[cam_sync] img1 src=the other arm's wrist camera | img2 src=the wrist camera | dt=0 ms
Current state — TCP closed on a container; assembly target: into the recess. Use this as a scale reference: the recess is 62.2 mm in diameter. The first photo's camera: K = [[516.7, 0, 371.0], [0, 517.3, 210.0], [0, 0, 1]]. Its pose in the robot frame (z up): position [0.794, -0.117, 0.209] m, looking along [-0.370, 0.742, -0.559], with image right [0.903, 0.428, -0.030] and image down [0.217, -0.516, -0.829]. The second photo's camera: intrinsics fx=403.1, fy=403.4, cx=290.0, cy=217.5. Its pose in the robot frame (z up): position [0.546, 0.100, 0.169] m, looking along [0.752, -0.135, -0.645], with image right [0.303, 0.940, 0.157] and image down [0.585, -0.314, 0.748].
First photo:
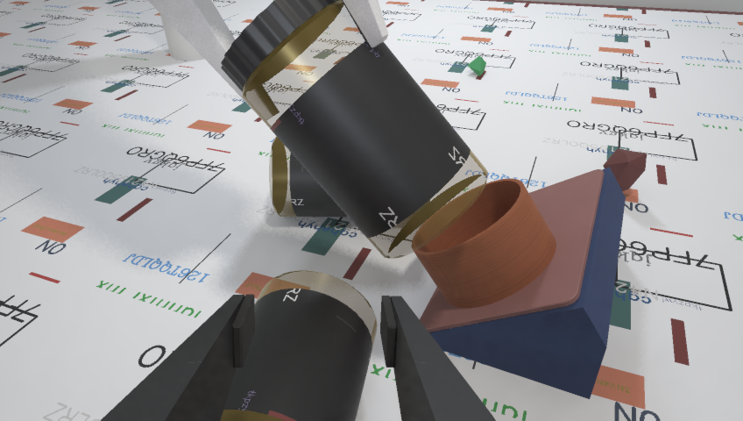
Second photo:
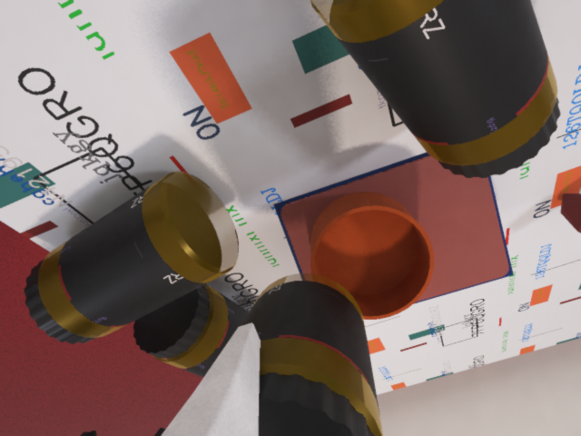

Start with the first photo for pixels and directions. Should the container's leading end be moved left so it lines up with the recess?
No

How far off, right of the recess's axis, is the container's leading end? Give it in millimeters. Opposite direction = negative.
-12.0

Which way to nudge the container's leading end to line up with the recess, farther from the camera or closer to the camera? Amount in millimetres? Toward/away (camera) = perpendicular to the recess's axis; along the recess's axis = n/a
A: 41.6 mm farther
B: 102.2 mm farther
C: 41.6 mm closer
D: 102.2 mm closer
A

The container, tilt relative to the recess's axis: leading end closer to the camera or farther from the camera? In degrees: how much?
Closer, 3.5°
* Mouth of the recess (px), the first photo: (465, 214)
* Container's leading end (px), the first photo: (435, 215)
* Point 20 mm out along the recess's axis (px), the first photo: (446, 183)
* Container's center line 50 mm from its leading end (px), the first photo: (361, 127)
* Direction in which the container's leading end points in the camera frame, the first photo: [0.65, 0.74, 0.17]
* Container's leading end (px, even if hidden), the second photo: (306, 327)
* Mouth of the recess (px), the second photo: (371, 265)
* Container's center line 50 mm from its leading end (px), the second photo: (296, 381)
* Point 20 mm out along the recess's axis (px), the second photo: (377, 280)
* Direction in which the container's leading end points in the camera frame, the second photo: [0.11, -0.15, 0.98]
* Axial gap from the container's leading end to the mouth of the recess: 22.4 mm
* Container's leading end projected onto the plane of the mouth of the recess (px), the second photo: (306, 306)
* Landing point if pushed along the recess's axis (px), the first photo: (461, 255)

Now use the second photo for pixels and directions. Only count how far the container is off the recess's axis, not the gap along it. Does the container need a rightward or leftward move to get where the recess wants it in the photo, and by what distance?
Rightward, 38.8 mm
